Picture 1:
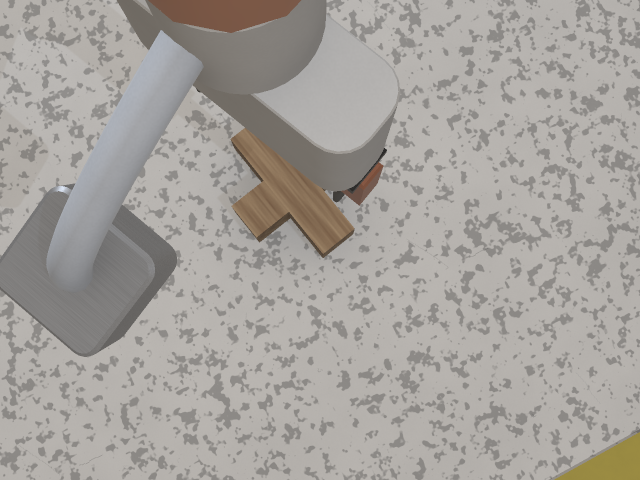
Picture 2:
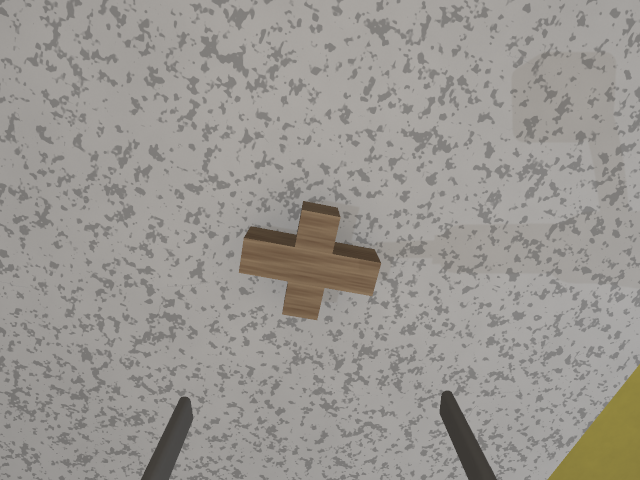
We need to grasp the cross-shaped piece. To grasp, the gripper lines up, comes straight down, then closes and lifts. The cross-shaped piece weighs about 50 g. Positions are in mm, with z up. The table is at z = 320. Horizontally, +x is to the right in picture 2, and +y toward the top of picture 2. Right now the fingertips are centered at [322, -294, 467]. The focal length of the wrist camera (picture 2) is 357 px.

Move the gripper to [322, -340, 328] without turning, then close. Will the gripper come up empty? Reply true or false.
true

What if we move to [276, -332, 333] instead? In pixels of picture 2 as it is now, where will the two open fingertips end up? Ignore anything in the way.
[193, 307] and [303, 305]

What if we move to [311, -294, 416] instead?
[203, 321] and [376, 318]

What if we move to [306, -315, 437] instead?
[180, 396] and [369, 392]

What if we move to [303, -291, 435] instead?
[167, 341] and [363, 337]
